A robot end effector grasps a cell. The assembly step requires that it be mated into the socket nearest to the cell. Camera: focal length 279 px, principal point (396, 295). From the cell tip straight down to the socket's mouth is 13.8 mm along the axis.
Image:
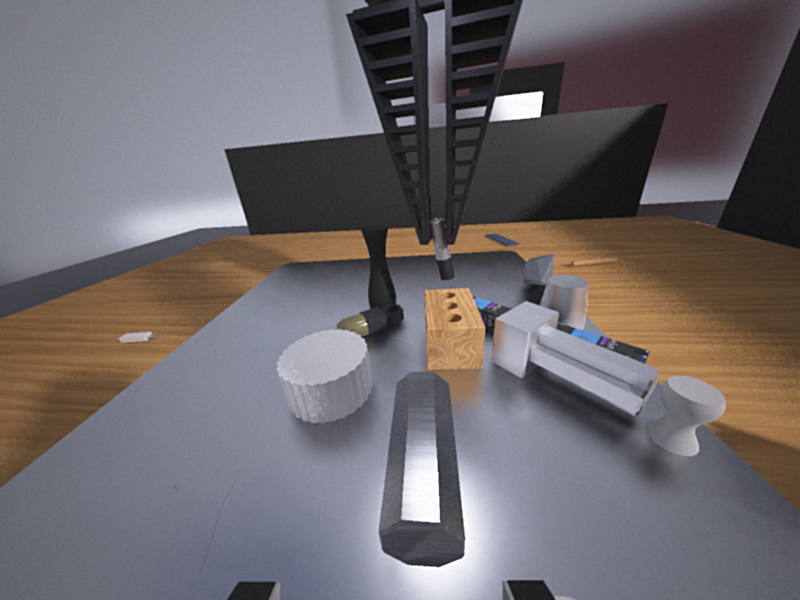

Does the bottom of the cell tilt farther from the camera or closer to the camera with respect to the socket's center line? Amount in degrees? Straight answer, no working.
1° closer
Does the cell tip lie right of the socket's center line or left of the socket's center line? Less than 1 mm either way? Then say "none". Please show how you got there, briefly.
Bottom at (447, 278), socket at (447, 294)
Gap along the axis ≈ 13.8 mm
Pushed straight in, it lands at (447, 294)
Its miss has a component of 0.5 px right
Scale that way ≈ 1.31 px/mm
Offset = 0.5 / 1.31 = 0.4 mm
Final answer: none
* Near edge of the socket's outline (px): (447, 298)
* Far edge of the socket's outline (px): (447, 291)
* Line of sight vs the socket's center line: 64°
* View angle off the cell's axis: 69°
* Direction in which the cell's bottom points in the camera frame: [0.25, 0.89, 0.38]
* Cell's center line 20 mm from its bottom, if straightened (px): (447, 252)
